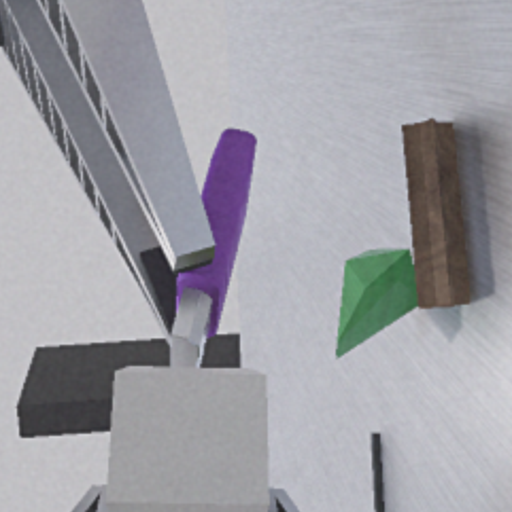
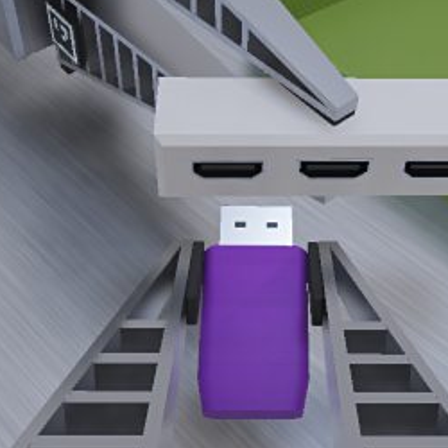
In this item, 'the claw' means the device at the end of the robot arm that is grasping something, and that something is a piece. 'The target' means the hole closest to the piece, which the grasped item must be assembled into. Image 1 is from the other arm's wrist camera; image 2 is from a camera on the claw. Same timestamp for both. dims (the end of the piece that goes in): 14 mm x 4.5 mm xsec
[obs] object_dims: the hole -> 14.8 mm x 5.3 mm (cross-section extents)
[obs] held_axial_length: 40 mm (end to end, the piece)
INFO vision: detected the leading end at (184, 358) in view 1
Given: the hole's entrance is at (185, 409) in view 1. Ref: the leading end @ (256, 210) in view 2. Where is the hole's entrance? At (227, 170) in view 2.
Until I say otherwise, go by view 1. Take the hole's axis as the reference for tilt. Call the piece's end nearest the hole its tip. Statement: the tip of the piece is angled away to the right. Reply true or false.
false
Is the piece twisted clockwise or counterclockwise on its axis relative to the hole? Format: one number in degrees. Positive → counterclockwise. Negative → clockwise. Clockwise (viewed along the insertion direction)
1
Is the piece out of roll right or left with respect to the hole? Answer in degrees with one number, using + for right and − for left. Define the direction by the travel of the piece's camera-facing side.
1
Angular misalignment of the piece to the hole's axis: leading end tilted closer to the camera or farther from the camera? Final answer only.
farther
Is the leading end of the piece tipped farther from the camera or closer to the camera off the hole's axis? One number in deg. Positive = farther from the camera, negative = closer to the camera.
2
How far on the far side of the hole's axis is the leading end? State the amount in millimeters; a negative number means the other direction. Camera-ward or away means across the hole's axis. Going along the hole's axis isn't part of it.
5.8
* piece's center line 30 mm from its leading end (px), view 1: (224, 204)
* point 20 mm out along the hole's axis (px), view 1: (188, 292)
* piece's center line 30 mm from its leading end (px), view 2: (253, 359)
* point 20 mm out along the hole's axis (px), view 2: (227, 247)
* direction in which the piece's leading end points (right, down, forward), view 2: [-0.01, -0.82, 0.58]
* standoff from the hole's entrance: 11.3 mm
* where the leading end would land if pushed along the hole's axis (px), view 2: (255, 168)
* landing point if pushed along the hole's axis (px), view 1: (182, 425)
